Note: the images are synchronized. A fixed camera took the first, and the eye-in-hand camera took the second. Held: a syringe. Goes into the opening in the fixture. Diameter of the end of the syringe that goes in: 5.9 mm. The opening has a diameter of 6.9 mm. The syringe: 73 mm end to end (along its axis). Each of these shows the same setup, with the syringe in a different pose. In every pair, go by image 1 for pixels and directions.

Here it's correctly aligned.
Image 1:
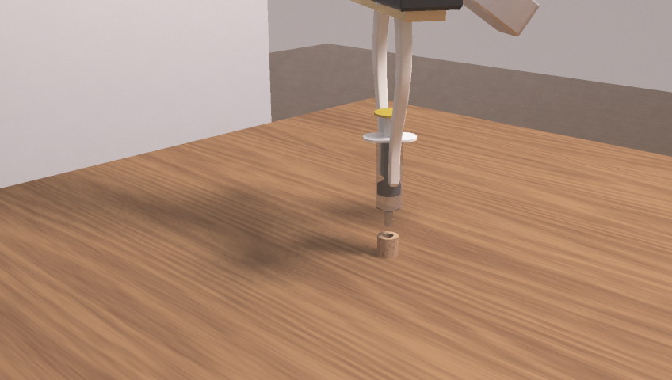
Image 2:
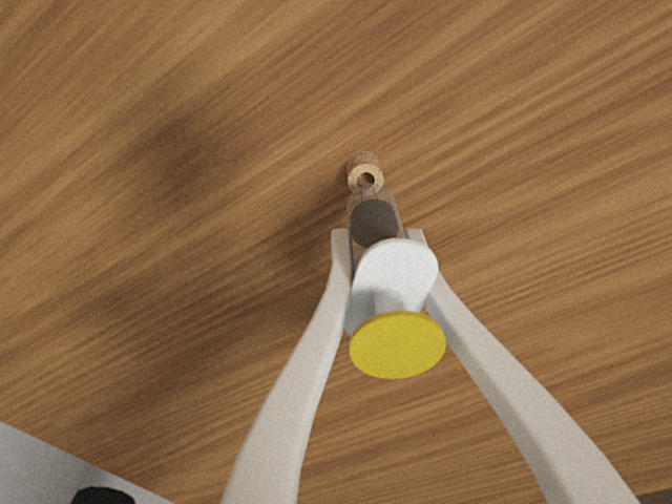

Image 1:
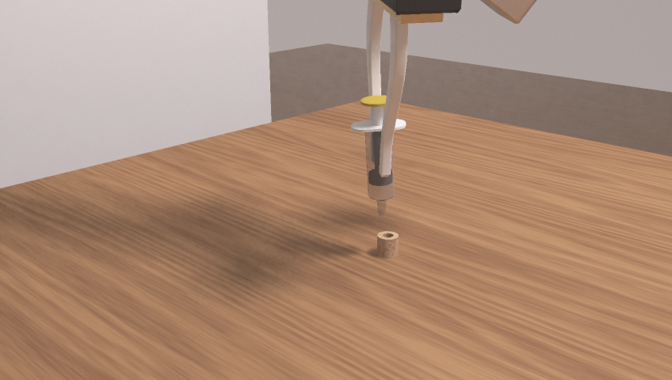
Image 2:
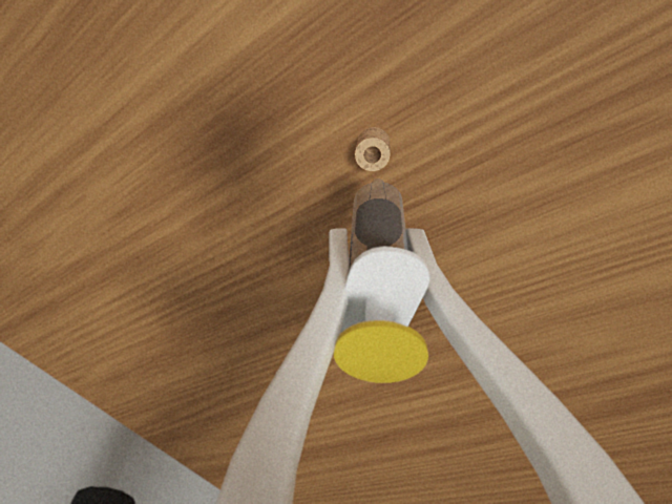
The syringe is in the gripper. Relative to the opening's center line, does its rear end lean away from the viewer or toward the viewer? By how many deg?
toward, 3 degrees
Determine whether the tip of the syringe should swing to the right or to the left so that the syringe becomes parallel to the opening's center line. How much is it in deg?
left, 3 degrees
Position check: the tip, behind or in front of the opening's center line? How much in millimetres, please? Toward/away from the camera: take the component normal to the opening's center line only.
in front, 3.9 mm
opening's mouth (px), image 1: (387, 235)
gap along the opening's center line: 15.8 mm

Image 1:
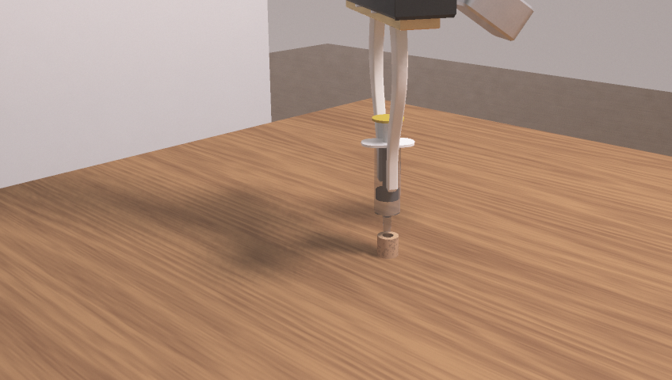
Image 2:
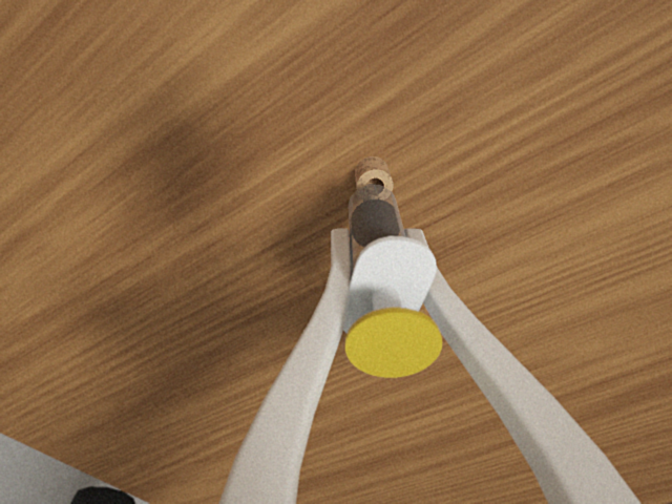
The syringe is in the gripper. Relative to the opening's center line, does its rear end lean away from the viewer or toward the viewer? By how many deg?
away, 1 degree
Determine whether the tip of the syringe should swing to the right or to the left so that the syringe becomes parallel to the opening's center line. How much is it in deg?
0 degrees
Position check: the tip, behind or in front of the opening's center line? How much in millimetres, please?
behind, 2.0 mm
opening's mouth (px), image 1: (387, 235)
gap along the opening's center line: 2.2 mm

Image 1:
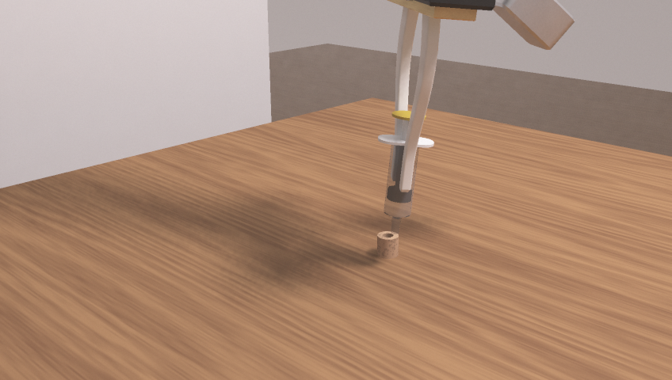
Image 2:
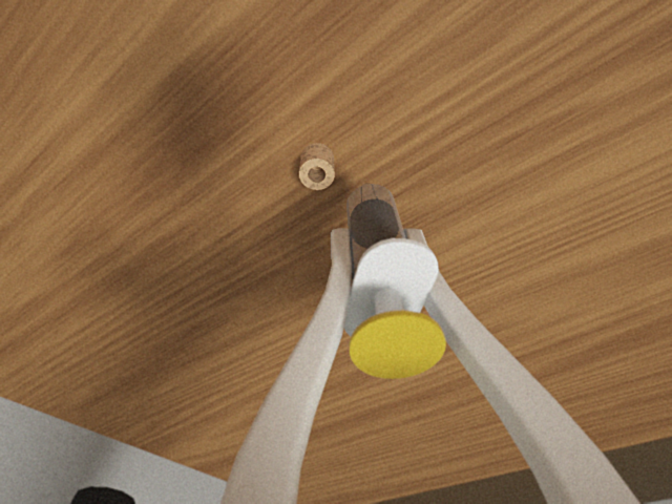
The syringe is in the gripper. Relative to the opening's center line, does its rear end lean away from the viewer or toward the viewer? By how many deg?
away, 2 degrees
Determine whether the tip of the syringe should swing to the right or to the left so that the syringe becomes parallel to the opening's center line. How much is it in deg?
right, 5 degrees
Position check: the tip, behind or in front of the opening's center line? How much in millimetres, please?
in front, 18.1 mm
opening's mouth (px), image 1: (387, 235)
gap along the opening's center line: 9.4 mm

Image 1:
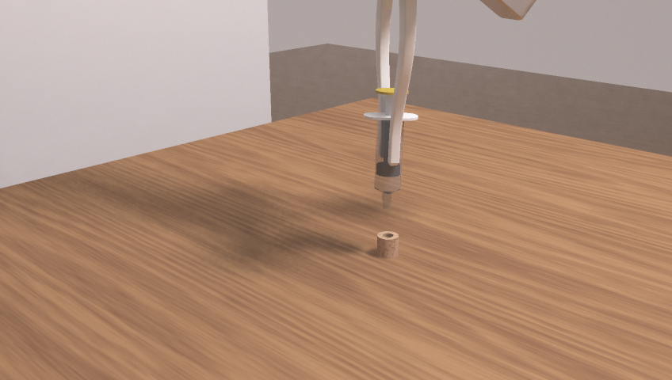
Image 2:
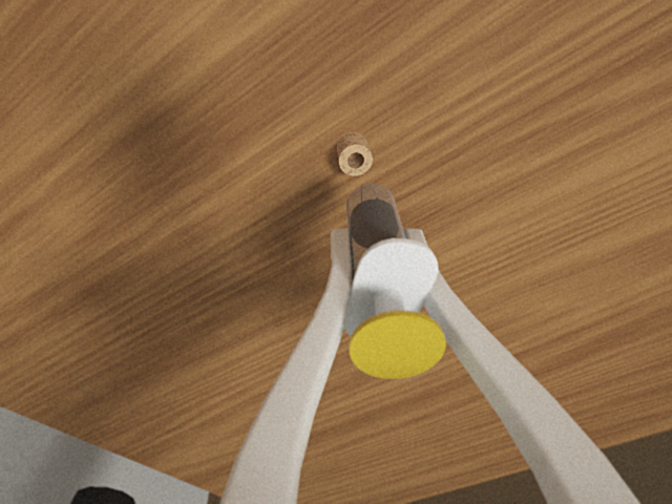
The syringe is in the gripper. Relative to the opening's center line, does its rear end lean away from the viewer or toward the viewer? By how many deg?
away, 4 degrees
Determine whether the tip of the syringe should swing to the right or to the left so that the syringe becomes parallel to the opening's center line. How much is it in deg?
right, 2 degrees
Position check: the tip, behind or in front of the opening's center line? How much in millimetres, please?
in front, 2.6 mm
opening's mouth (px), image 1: (387, 235)
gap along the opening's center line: 19.5 mm
